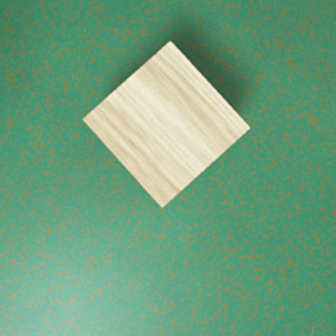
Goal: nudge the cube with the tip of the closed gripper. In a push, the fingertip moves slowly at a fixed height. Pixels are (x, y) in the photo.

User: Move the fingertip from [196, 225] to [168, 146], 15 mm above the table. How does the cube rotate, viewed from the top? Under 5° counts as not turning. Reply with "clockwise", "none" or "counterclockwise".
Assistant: none
